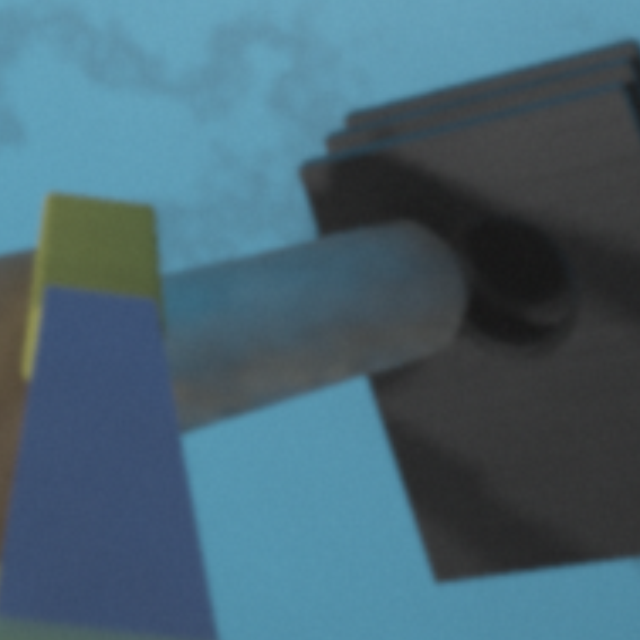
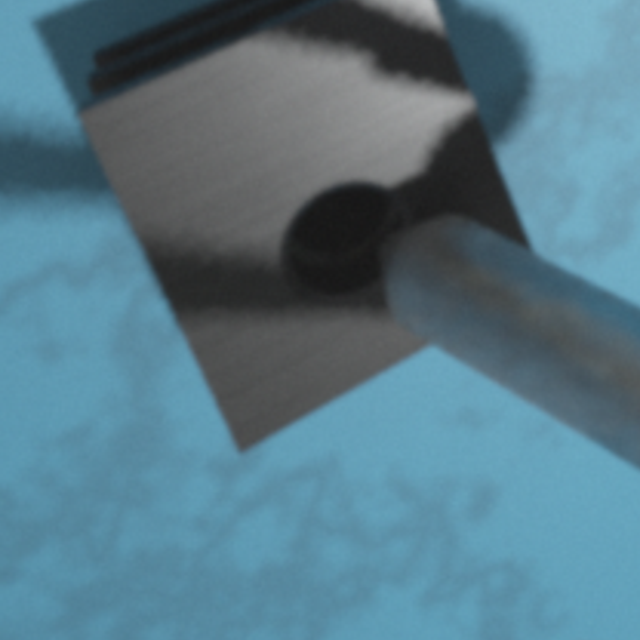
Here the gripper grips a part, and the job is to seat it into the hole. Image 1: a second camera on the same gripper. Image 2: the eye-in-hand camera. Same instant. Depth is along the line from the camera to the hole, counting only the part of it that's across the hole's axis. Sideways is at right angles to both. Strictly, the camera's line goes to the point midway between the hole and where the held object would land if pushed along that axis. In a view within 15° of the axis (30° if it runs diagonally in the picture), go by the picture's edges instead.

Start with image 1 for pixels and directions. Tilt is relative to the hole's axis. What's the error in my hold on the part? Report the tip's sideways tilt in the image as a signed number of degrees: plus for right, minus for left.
28°

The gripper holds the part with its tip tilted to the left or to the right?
The tip is tilted to the right.

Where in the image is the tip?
(459, 273)

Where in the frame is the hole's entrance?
(507, 287)

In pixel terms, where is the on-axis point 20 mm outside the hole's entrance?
(482, 353)

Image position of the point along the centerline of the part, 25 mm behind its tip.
(326, 309)

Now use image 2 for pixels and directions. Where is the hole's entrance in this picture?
(348, 243)

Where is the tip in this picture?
(393, 248)

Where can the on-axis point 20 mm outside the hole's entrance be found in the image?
(366, 309)

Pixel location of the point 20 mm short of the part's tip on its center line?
(486, 300)

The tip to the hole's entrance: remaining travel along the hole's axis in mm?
1.3 mm

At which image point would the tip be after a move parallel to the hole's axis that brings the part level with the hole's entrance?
(391, 244)

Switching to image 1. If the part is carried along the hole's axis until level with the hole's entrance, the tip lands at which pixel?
(461, 269)

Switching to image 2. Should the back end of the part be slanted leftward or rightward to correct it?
It should be slanted leftward.
